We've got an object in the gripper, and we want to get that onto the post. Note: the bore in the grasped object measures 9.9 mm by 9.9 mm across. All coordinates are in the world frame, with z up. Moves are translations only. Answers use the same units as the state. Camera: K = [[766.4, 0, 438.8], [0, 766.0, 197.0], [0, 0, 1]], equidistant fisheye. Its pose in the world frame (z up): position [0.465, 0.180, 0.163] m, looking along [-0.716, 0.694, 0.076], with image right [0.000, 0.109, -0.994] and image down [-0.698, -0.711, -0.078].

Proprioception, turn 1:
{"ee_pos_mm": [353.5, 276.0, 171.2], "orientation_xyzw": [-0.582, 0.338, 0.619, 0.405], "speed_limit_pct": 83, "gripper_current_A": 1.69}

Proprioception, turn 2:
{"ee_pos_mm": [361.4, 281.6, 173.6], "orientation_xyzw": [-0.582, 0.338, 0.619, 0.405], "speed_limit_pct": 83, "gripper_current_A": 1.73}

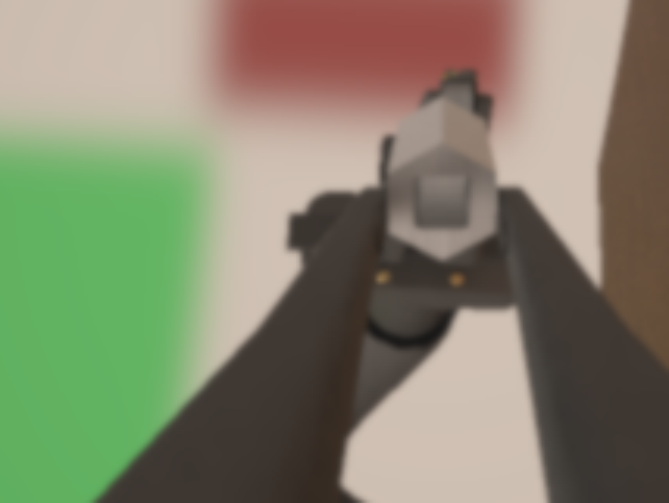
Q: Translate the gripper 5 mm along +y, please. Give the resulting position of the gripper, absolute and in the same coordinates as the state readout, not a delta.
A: [361.4, 286.6, 173.6]
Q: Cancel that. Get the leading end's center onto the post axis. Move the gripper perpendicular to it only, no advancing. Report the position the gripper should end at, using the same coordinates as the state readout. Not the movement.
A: [361.9, 282.0, 171.7]
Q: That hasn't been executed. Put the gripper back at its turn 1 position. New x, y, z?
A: [353.5, 276.0, 171.2]
